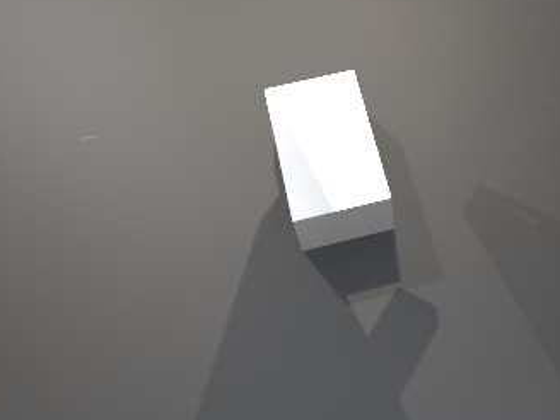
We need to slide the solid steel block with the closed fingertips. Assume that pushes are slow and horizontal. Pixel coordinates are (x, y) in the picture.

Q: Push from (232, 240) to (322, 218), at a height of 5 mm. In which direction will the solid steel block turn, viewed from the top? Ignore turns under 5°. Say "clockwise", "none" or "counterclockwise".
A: counterclockwise

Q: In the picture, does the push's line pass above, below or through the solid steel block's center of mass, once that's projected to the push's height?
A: Below it

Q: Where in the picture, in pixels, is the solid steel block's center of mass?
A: (328, 158)

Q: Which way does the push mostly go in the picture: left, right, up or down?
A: right
